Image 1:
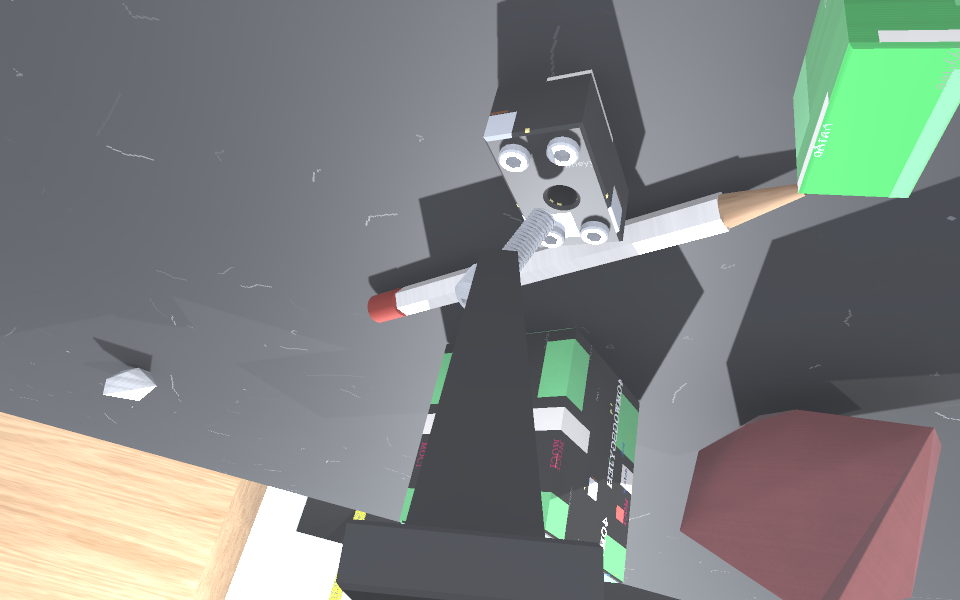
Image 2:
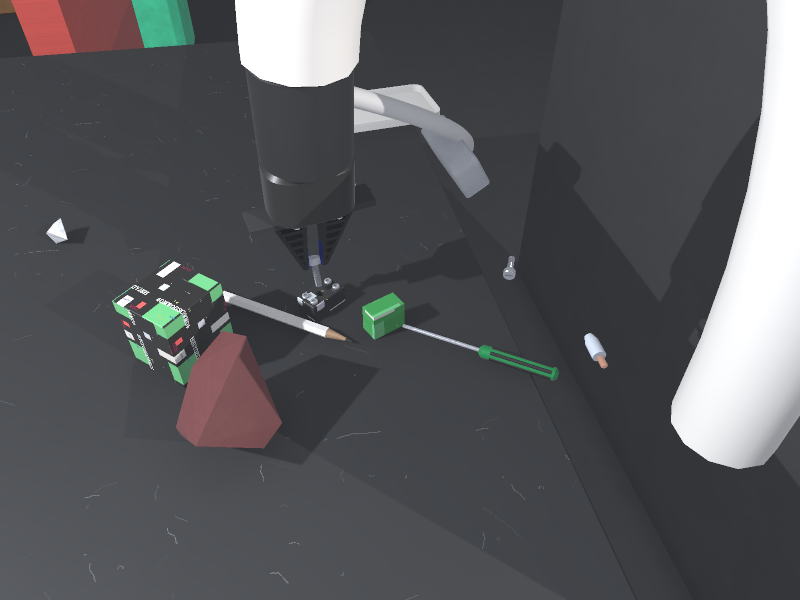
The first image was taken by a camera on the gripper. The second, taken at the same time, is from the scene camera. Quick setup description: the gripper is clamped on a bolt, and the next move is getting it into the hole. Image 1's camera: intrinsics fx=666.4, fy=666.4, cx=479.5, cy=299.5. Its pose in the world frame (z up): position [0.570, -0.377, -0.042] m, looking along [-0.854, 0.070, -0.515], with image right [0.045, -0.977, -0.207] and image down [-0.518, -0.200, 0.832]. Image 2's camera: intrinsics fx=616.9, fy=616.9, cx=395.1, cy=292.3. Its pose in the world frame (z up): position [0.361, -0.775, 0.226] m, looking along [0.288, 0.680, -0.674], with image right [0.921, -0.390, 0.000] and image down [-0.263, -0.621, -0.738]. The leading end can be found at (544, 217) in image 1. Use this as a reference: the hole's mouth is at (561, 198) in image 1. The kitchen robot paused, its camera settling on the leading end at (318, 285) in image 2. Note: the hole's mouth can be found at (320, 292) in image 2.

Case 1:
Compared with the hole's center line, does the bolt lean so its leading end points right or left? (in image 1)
right

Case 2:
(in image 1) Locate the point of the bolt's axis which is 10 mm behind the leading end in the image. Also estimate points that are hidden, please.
(520, 248)

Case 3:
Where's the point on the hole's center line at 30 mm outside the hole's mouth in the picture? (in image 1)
(539, 312)

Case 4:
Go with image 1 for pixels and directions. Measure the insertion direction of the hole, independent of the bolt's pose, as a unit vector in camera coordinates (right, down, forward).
[0.21, -0.83, 0.51]

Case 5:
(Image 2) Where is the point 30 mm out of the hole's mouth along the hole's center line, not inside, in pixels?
(317, 266)

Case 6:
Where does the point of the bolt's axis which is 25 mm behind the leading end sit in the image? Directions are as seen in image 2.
(313, 258)

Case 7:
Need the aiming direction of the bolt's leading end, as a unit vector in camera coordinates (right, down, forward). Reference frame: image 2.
[0.14, 0.91, 0.39]

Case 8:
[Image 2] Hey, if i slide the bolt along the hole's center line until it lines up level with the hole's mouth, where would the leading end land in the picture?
(319, 290)

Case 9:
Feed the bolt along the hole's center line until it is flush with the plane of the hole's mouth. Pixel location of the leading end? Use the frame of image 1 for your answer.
(548, 195)
